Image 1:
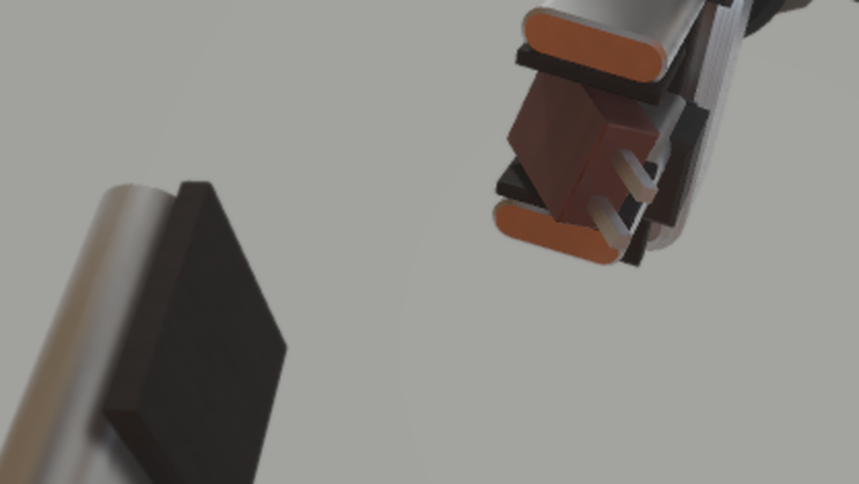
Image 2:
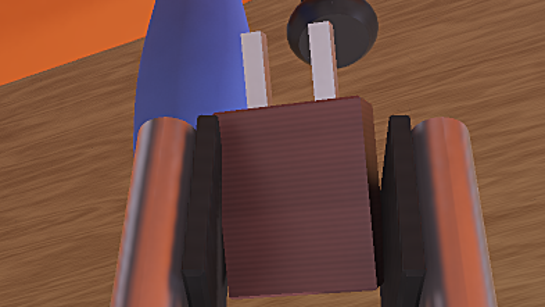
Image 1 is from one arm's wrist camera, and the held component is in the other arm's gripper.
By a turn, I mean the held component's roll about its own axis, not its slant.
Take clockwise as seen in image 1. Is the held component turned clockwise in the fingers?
yes
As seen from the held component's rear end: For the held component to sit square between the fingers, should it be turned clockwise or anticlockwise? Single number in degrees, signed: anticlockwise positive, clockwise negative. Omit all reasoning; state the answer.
-13.3
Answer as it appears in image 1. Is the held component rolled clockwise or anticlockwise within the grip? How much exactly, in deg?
13.3° clockwise
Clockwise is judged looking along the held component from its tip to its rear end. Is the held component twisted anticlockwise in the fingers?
no
